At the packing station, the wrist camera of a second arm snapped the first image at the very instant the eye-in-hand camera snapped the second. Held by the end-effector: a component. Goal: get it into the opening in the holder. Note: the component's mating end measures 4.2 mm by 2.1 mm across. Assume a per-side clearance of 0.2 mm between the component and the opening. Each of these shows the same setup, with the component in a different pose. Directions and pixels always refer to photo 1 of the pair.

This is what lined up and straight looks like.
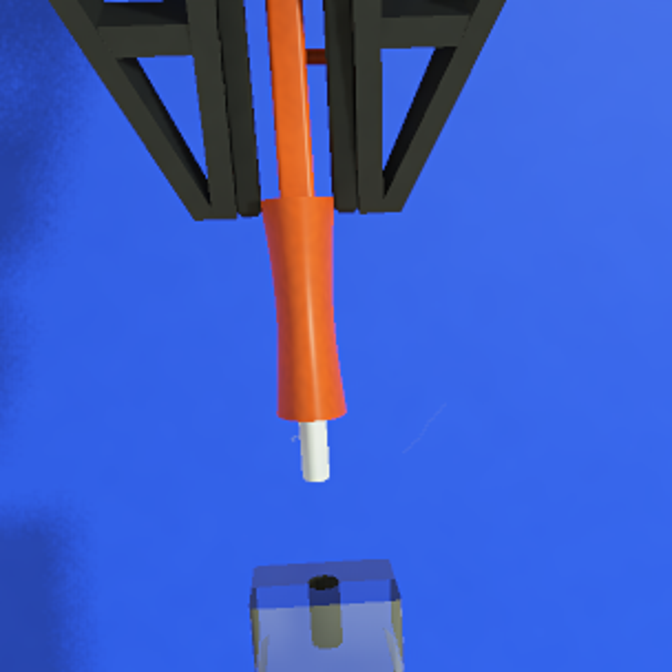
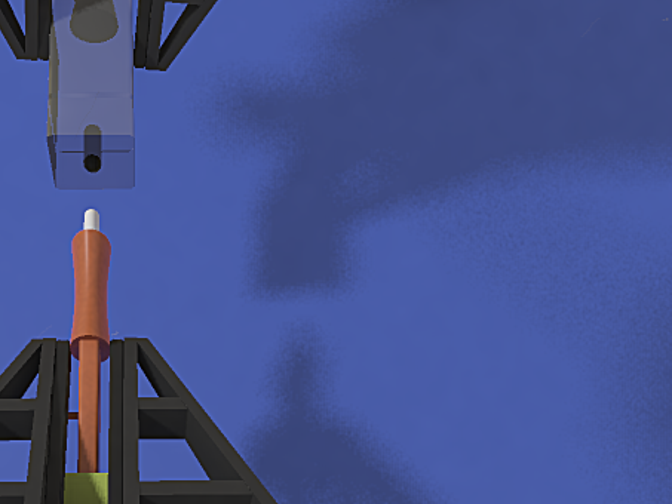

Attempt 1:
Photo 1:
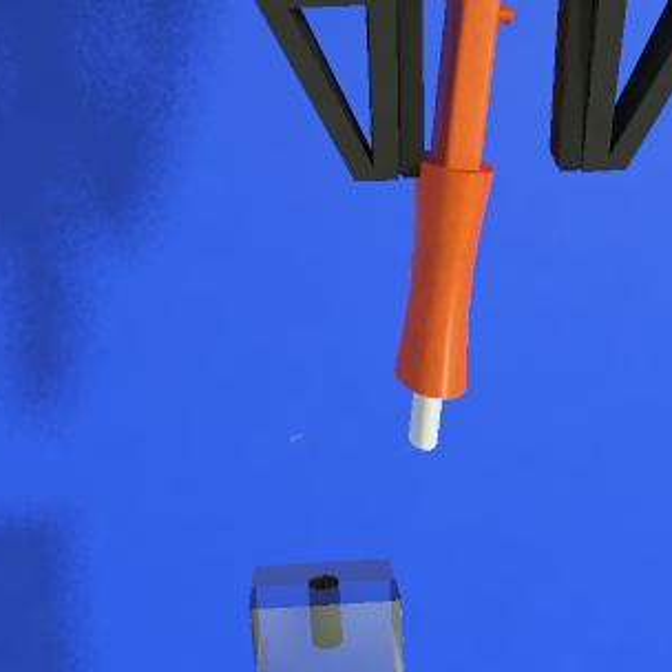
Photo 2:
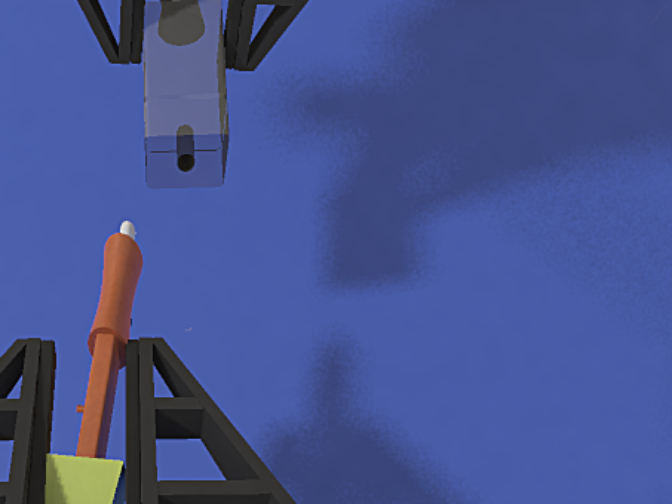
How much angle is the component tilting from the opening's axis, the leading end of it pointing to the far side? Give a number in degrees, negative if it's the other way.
10

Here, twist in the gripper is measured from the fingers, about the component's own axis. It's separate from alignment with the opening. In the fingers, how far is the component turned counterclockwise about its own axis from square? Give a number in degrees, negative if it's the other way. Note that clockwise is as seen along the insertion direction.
4

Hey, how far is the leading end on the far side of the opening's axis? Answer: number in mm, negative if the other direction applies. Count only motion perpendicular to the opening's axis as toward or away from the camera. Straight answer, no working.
0
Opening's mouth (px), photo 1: x=323, y=582
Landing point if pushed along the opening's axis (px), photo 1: x=426, y=576

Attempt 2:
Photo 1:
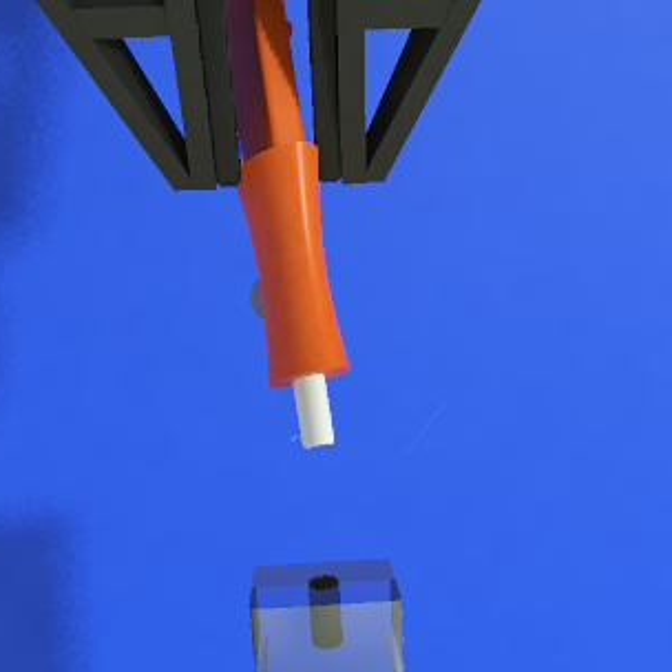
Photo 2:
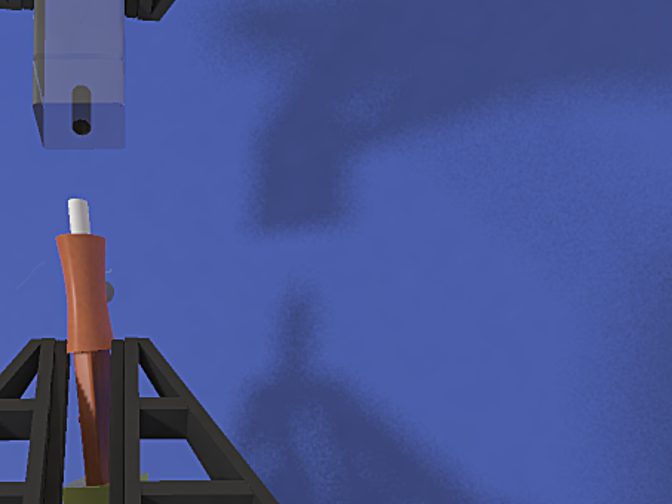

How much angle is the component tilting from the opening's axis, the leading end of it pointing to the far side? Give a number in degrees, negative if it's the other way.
-10

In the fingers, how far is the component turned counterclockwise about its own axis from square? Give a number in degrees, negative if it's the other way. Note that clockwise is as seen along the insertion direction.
19

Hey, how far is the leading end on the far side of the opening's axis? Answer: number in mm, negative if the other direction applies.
-2
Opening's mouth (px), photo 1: x=323, y=582
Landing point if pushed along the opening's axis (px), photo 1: x=328, y=587

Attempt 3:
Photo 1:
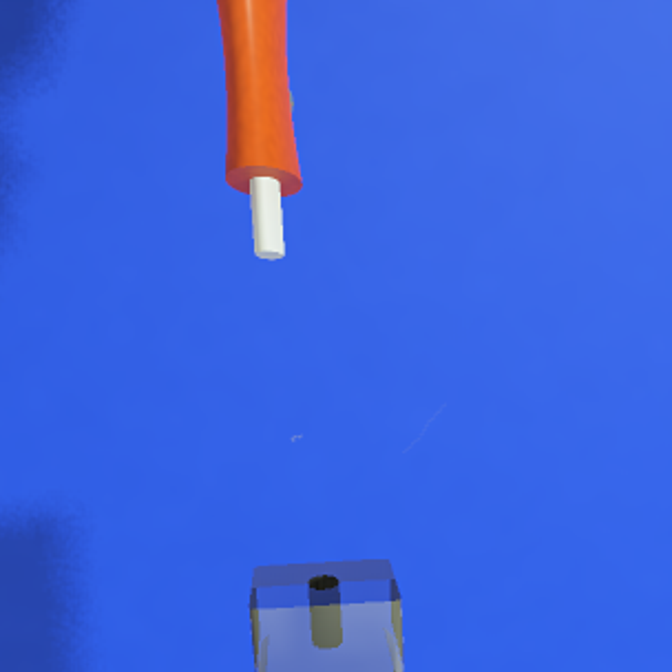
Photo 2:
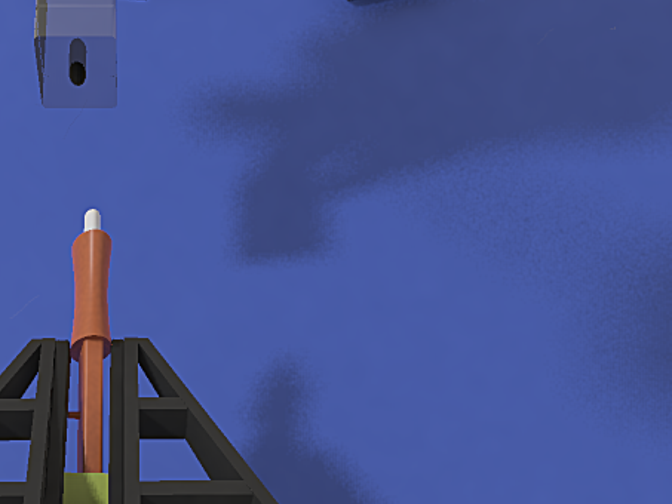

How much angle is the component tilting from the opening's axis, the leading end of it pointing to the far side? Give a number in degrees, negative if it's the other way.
-8

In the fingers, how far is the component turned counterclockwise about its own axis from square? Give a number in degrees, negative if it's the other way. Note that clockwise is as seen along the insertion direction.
-9

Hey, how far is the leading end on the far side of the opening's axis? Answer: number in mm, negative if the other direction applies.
3
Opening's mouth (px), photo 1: x=323, y=582
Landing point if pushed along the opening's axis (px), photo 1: x=295, y=576

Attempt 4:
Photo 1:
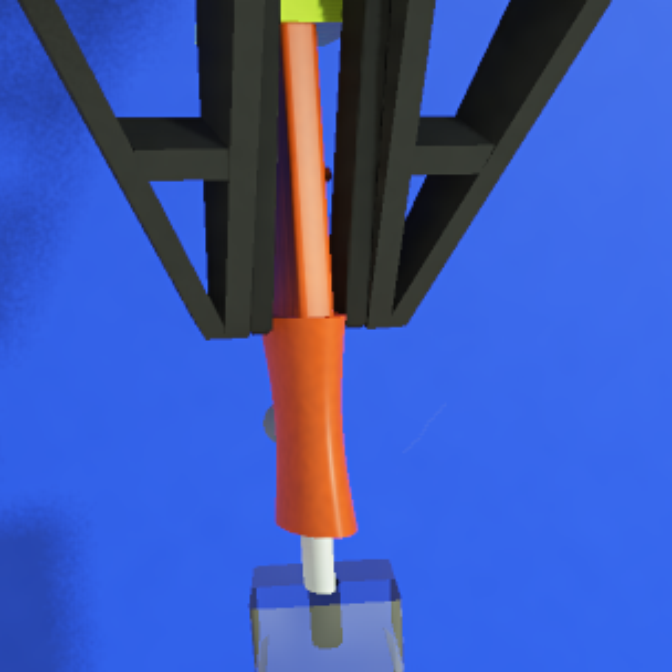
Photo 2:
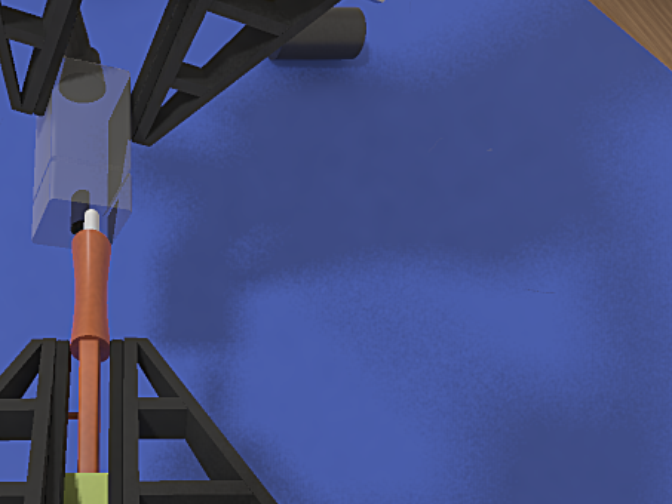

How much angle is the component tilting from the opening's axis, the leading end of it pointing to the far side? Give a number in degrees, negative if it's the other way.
0

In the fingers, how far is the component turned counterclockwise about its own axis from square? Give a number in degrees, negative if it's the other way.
0

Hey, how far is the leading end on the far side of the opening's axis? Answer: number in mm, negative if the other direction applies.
-5
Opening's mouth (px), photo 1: x=323, y=582
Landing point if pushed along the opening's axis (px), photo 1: x=320, y=600
